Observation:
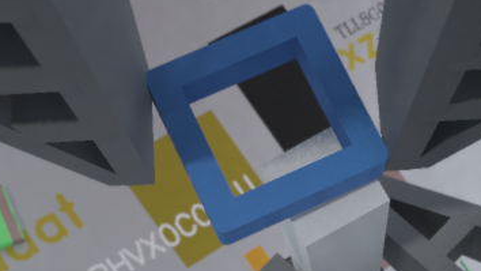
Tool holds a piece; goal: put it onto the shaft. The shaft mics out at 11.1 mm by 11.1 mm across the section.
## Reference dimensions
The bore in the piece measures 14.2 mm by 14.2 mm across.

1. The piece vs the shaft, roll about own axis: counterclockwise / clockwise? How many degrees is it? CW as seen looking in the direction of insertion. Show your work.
Across its leading end, its midline runs from (185,169) to (347,98)
Matched to the shaft, that would run from (187,174) to (345,94)
So it's rolled about 3° clockwise
Final answer: Clockwise, 3°
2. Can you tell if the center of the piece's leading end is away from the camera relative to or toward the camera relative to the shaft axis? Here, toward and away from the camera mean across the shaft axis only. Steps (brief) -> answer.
Leading end at (267,133), shaft at (324,182)
Gap along the axis ≈ 1.4 mm
Pushed straight on, it lands at (268,138)
Its miss has a component of 55.5 px away from the camera
Scale that way ≈ 8.29 px/mm
Offset = 55.5 / 8.29 = 6.7 mm
Final answer: Away
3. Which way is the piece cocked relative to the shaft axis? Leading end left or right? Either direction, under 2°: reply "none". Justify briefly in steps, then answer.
Leading end at (267,133)
10 mm back along its center line: (264,90)
If it were straight, that would be at (256,96)
The difference has a component of 8.8 px right
At about 9.67 px/mm, that's 8.8 / 9.67 = 0.9 mm
Its tail end leans asin(0.9 / 10) = 5° that way, so its leading end points left
Final answer: Left
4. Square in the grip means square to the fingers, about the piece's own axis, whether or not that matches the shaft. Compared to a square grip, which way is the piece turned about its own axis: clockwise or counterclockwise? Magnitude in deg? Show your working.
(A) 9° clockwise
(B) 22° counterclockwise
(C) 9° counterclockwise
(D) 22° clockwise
Across its leading end, its midline runs from (185,169) to (347,98)
Square in the fingers, that would run from (177,138) to (356,128)
So it's rolled about 22° counterclockwise
Final answer: B
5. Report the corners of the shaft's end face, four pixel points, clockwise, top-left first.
(260,165), (343,119), (389,200), (305,246)
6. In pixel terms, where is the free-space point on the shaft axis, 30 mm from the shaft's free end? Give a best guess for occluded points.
(310,60)
